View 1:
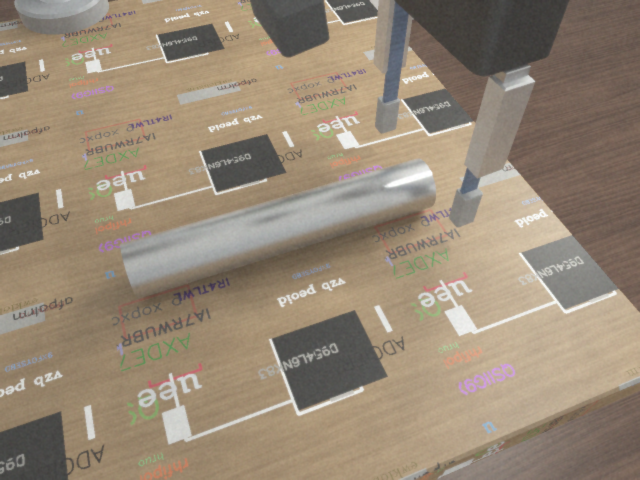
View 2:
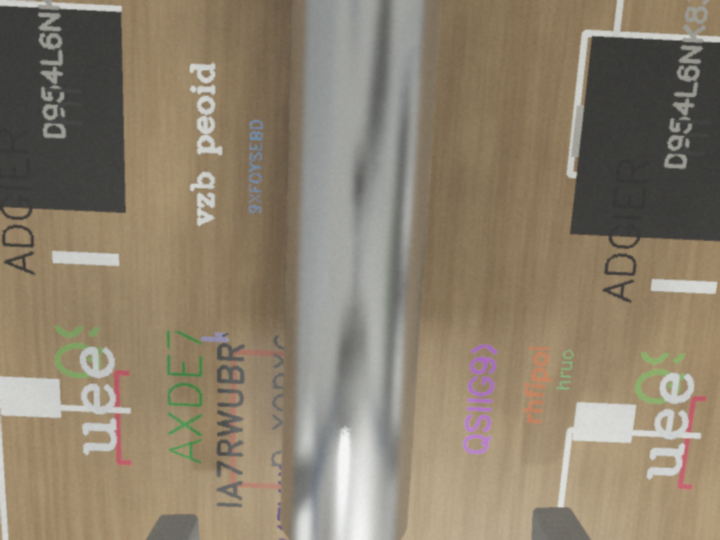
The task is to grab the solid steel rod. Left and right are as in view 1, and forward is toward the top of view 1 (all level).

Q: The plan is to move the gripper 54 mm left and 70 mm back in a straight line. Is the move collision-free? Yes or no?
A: No
